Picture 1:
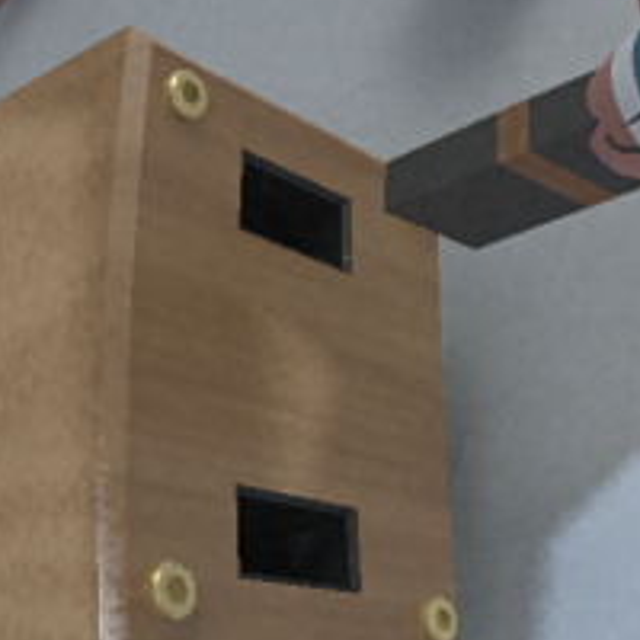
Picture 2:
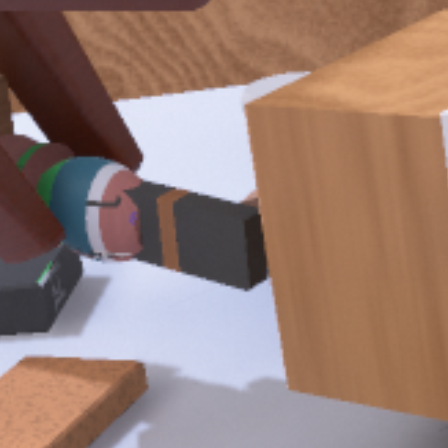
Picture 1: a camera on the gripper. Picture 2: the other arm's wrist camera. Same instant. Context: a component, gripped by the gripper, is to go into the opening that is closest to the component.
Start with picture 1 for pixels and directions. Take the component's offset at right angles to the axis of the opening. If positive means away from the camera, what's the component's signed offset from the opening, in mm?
+5.7 mm

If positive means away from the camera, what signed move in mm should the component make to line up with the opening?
-5.7 mm

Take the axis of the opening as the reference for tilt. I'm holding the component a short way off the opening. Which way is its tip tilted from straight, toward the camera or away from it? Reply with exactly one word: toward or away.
away

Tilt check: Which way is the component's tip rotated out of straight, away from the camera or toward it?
The tip is rotated 5.4° away from the camera.

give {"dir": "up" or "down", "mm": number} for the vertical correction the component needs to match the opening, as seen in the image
{"dir": "up", "mm": 3.7}

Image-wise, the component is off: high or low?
Low

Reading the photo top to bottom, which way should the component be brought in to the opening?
Toward the top

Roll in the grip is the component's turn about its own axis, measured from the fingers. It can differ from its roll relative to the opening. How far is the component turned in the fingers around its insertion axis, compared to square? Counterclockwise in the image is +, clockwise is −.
14.4°

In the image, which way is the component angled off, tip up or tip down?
Tip down

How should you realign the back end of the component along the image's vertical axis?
Tilt it down

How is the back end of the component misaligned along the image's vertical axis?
Tilted up
